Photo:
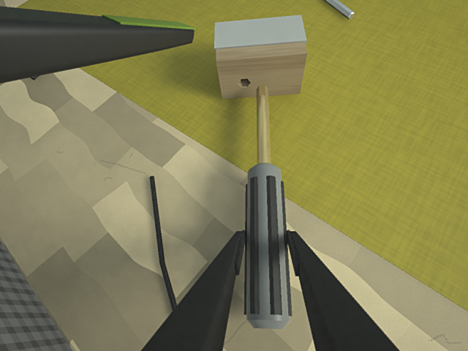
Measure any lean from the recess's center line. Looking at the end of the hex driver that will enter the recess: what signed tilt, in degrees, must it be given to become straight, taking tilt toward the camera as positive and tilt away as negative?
2°

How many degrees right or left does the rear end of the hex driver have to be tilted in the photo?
3° right.

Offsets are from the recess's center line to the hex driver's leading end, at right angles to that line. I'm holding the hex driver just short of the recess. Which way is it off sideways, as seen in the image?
Right.
